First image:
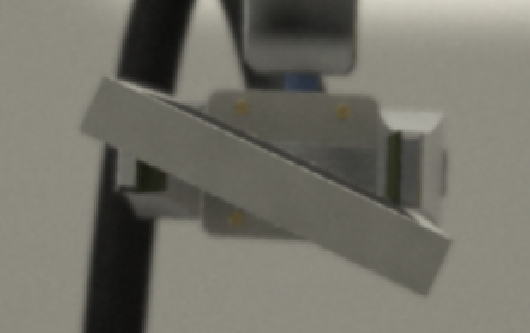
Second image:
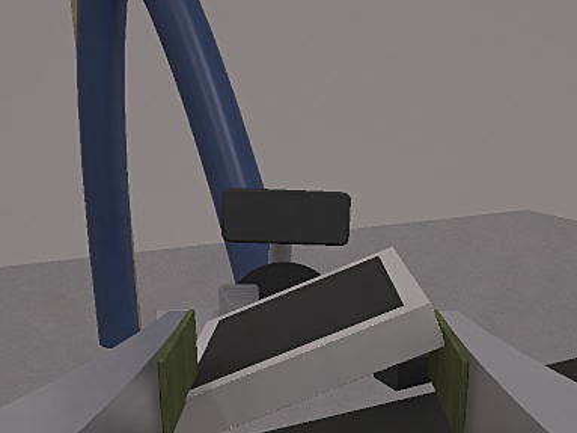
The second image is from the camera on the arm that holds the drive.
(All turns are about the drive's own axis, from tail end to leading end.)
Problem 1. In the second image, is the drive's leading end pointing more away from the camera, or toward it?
away
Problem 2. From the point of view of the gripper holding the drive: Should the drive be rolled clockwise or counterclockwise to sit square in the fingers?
clockwise
